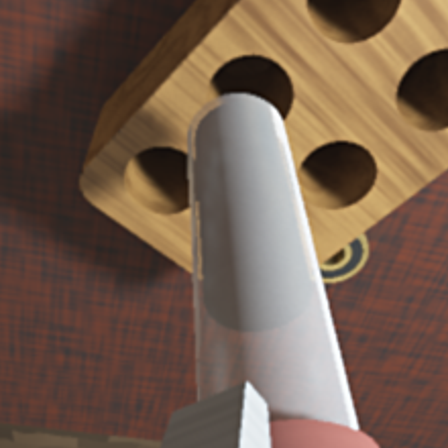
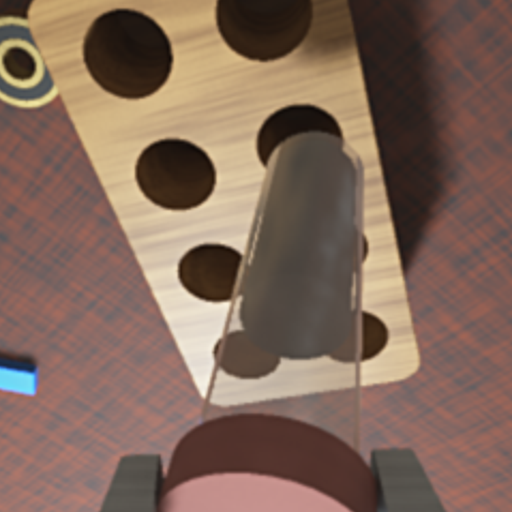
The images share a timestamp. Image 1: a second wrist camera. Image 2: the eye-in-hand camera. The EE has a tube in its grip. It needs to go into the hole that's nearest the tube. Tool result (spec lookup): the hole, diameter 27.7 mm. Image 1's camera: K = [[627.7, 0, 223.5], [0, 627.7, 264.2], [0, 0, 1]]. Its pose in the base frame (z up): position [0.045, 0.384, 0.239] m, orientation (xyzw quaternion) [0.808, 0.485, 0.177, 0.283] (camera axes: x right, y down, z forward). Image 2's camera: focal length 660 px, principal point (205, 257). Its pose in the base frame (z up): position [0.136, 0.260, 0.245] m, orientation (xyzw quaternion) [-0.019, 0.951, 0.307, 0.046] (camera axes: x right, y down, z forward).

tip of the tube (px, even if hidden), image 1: (235, 135)
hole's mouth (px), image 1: (250, 97)
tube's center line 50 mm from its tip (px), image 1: (252, 257)
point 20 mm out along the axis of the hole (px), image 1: (253, 126)
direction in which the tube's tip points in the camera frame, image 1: [-0.06, -0.69, 0.72]
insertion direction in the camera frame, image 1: [-0.01, -0.63, 0.78]
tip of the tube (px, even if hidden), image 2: (314, 175)
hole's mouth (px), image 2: (299, 144)
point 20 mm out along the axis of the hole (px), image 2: (300, 175)
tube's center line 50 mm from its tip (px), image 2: (299, 283)
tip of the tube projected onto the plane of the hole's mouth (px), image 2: (311, 132)
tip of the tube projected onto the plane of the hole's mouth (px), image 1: (233, 94)
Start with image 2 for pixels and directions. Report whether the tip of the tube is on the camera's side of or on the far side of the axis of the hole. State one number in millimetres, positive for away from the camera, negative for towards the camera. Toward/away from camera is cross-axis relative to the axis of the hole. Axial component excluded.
-3.7
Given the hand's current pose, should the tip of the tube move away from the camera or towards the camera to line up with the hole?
away
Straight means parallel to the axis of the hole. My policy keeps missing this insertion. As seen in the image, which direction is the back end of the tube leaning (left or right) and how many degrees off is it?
Left, 6 degrees
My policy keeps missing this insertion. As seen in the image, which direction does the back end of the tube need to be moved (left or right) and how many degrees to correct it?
Right, 6 degrees
